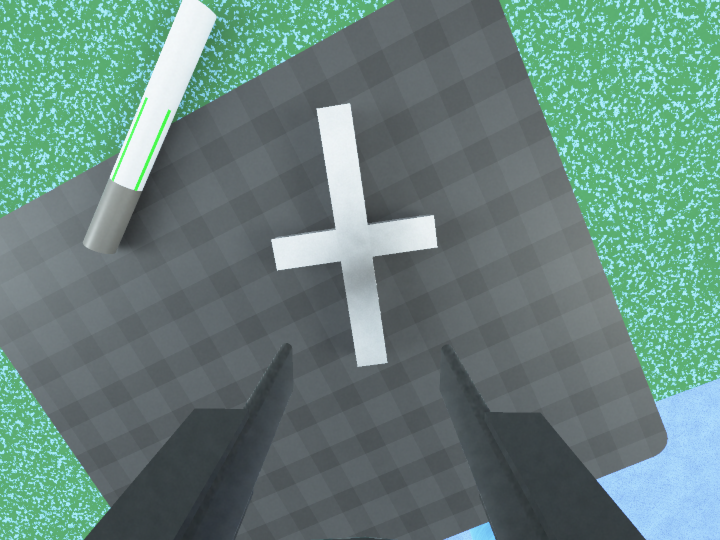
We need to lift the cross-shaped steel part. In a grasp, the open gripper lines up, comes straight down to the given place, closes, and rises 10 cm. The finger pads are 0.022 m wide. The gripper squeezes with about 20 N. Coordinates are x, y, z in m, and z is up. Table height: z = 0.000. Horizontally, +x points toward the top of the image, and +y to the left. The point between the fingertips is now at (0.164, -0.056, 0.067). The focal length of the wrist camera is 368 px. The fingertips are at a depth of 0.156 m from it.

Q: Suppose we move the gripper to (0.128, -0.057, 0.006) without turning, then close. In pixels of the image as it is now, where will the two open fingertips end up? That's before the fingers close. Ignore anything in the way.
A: (318, 378) and (420, 379)

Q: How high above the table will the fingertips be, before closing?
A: 0.006 m

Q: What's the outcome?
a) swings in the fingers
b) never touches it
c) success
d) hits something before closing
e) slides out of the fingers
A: b
